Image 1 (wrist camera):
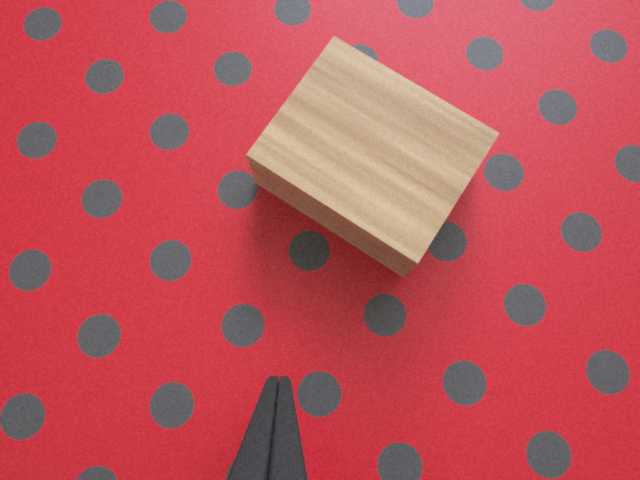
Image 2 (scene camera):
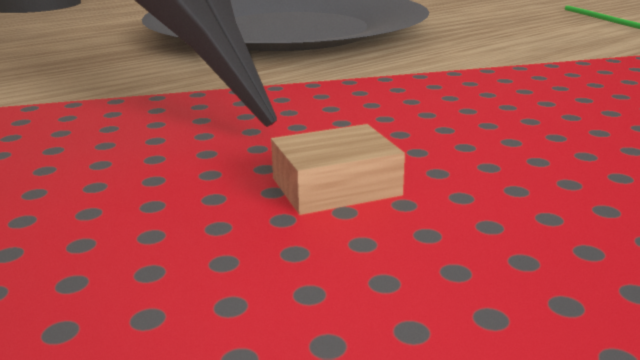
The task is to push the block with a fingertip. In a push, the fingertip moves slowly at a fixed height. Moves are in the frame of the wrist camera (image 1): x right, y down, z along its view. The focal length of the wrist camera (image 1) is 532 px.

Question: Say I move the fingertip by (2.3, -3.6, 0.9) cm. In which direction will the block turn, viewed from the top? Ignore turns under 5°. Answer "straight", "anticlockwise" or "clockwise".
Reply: anticlockwise

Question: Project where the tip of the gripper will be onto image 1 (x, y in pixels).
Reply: (391, 204)

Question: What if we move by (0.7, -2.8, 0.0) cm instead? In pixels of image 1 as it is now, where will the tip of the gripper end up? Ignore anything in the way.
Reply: (312, 240)
